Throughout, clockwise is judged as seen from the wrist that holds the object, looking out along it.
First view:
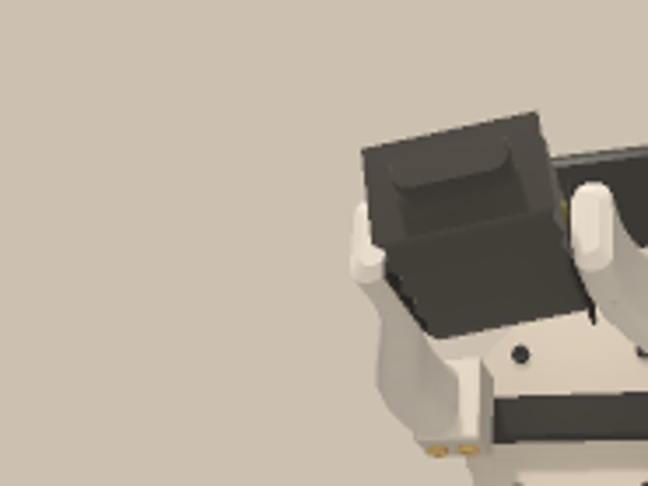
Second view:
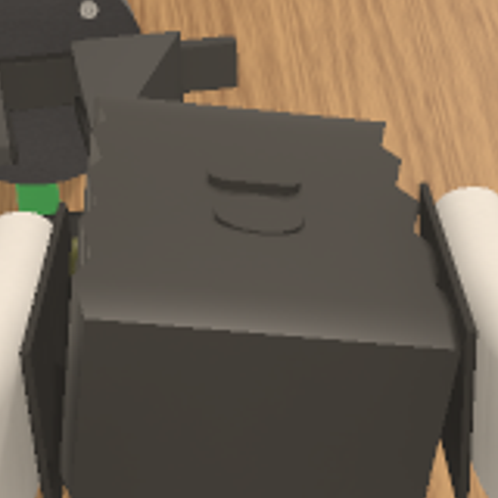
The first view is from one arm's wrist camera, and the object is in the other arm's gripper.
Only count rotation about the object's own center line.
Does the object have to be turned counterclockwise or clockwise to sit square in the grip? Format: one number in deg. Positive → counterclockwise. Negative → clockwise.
10

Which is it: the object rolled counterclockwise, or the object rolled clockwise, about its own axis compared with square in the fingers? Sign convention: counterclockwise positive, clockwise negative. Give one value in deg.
-10

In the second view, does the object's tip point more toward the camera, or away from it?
Away
